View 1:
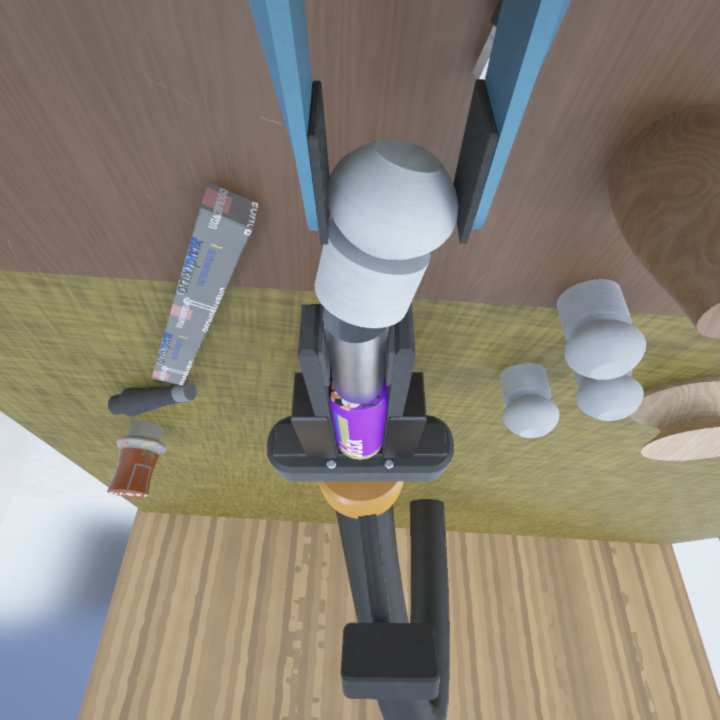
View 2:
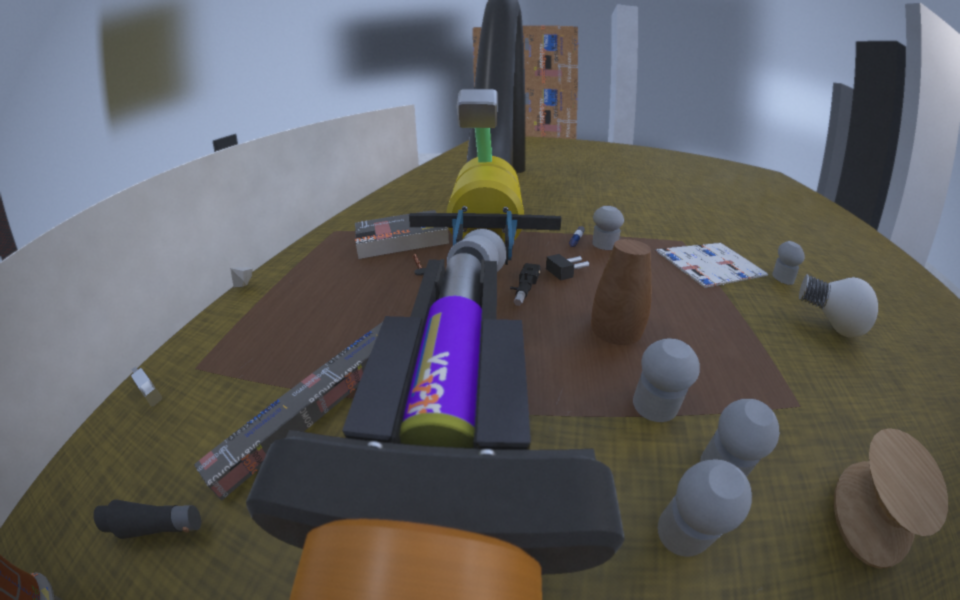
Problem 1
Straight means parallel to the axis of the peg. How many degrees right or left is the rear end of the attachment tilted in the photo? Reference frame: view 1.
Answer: 15° right.

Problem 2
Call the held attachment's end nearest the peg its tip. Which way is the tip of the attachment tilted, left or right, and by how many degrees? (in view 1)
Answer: Left, 15 degrees

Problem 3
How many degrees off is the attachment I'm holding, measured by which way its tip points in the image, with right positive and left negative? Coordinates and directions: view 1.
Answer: -15°

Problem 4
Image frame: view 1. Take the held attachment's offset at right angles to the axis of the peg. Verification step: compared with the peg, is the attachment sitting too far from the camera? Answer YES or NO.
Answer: YES

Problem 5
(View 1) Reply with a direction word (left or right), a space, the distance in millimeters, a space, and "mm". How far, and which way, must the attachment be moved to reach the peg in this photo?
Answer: left 1.9 mm

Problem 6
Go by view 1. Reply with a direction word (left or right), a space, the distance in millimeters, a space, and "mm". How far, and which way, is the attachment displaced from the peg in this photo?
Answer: right 1.9 mm

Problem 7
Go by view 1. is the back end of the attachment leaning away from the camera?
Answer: yes

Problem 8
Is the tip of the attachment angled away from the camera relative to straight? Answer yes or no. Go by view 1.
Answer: no

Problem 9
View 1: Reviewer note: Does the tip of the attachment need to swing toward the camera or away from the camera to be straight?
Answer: The tip needs to swing 14° away from the camera.
